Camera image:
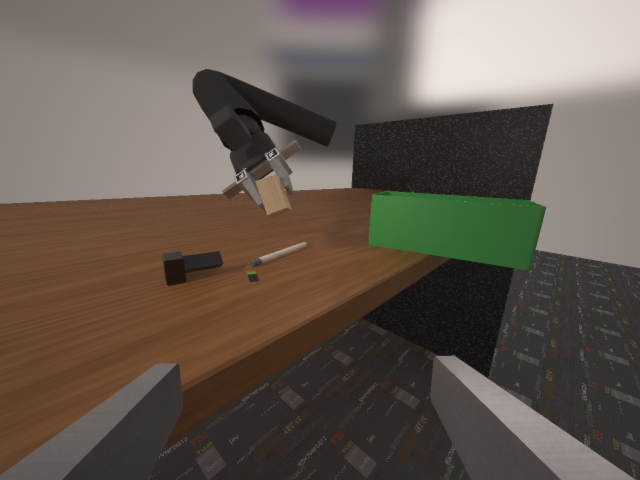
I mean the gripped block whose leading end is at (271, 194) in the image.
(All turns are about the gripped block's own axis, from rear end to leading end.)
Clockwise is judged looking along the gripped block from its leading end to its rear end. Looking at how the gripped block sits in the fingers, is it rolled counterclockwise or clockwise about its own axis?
clockwise
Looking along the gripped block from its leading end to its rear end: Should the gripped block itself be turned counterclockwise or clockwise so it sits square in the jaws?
counterclockwise
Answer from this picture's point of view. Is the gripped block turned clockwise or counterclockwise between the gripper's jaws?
clockwise
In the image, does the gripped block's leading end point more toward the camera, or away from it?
toward
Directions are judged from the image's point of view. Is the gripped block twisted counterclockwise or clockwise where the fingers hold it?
clockwise
